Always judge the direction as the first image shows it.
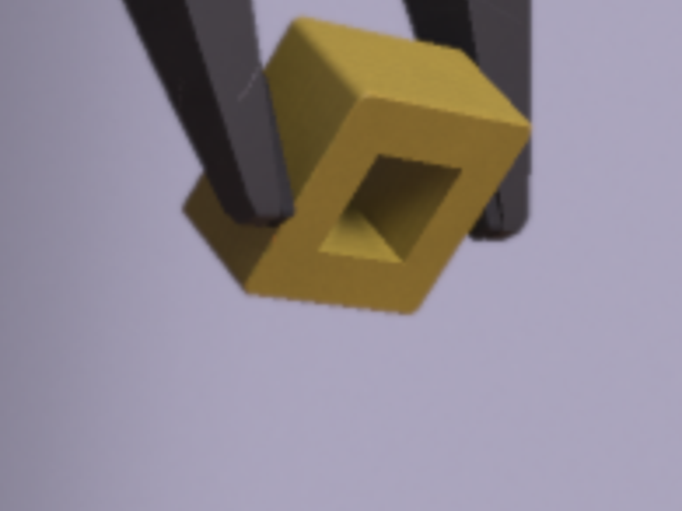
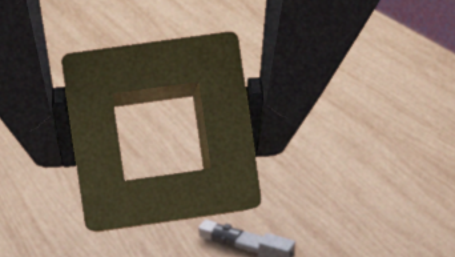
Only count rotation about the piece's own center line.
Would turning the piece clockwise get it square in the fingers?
No

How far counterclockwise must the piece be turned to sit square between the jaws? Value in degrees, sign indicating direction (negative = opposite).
5
